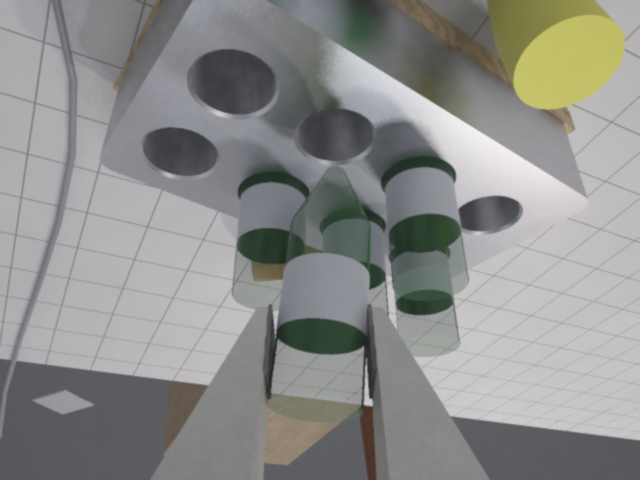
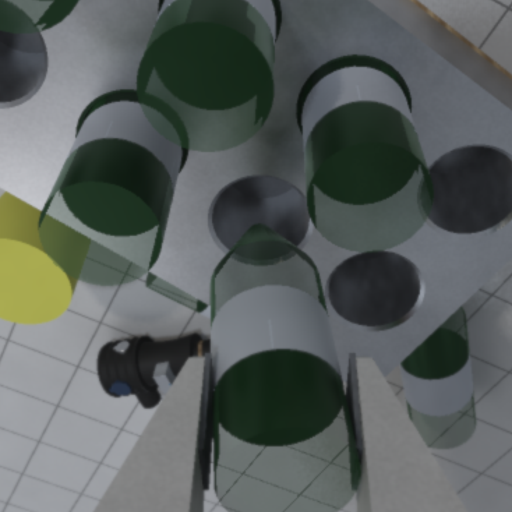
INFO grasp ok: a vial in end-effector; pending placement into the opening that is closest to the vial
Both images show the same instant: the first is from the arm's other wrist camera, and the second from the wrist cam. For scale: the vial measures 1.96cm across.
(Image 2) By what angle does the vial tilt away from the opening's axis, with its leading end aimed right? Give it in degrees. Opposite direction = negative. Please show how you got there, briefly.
Leading end at (259, 234)
50 mm back along its center line: (280, 419)
If it were straight, that would be at (251, 419)
The difference has a component of 29.0 px right
At about 6.97 px/mm, that's 29.0 / 6.97 = 4.2 mm
Its rear end leans asin(4.2 / 50) = 5° that way, so its leading end points left
=> -5
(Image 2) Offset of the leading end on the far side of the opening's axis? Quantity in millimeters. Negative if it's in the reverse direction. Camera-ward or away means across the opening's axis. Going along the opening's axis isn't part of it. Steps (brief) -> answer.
Image 2: leading end at (259, 234), opening at (260, 221)
Image 1: leading end at (335, 172), opening at (335, 138)
Let g be the gap along the axis, d the offset away from image 2's camera, and s the offset to the right in image 2
s ≈ -0.2 mm
In image 2 it looks 2.4 mm out along the axis: 0.52 g + 0.86 d = 2.4
In image 1 it looks 8.5 mm out along the axis: 0.73 g - 0.68 d - 0.06 s = 8.5
Solving: g = 9.1 mm, d = -2.7 mm
=> -2.7
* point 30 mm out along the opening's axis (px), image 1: (337, 233)
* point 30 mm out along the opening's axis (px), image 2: (257, 310)
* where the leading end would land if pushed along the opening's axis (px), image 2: (260, 210)
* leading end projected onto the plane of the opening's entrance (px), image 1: (335, 145)
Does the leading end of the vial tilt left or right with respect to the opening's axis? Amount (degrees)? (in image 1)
right, 5°
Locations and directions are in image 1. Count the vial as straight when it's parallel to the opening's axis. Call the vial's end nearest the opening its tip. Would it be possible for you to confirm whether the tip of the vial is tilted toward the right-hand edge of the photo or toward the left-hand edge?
It is tilted toward the right-hand edge.
